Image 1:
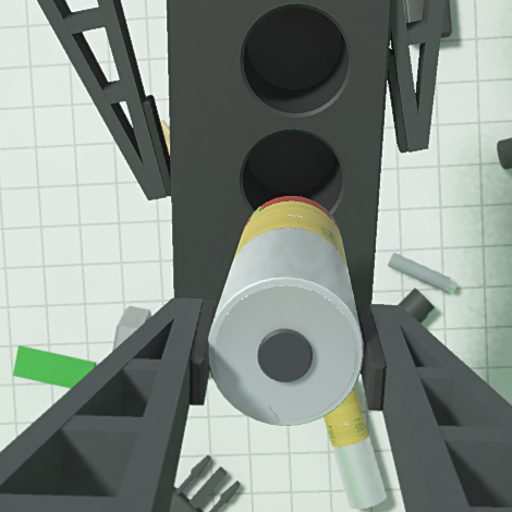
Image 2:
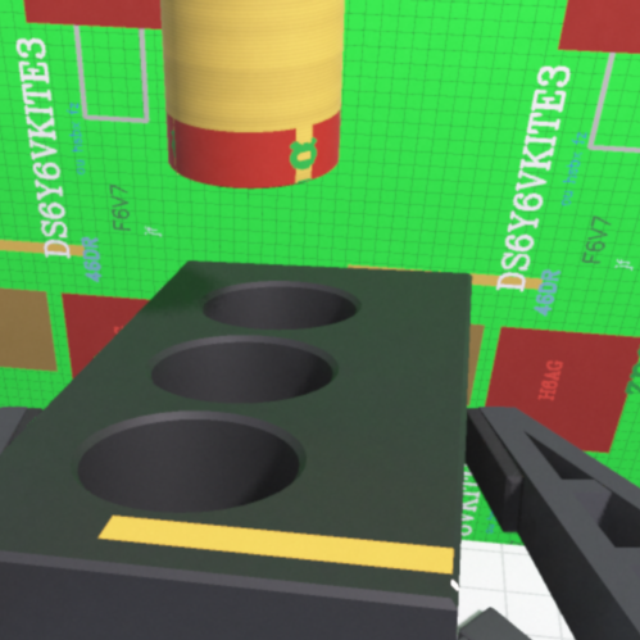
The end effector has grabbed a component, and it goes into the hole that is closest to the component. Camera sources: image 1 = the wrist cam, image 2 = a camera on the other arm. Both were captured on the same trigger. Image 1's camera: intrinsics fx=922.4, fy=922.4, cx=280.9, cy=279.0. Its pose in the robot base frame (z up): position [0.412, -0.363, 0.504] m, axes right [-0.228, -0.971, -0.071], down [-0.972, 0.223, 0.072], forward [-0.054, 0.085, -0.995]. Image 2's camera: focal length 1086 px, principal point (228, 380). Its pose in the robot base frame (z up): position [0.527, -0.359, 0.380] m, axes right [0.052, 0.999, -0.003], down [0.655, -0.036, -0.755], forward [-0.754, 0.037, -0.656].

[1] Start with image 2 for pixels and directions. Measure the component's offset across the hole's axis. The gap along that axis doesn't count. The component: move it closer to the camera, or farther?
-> Closer
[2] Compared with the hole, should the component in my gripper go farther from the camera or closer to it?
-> It should go closer to the camera.
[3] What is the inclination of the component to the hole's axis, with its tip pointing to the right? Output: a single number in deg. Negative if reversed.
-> 0
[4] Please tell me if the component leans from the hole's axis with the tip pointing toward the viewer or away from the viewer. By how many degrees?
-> Away, 10°
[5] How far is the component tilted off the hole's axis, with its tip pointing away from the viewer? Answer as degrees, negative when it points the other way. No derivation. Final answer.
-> +10
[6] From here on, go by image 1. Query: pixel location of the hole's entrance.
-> (292, 181)
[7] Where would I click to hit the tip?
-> (291, 245)
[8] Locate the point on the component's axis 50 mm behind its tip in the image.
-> (287, 312)
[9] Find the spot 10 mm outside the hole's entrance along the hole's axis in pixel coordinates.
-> (293, 195)
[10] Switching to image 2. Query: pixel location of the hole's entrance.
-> (241, 366)
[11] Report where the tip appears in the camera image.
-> (253, 160)
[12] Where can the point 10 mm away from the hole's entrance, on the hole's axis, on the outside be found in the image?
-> (241, 290)
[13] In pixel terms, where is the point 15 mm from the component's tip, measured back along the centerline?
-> (252, 35)
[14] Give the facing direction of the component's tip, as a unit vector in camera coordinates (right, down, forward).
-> [0.02, 0.86, 0.51]
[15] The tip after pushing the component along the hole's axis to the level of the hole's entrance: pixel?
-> (254, 350)
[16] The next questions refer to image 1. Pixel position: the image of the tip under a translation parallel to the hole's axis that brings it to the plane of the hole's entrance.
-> (290, 206)
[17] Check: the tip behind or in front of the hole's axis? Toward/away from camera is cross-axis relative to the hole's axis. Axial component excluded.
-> Behind
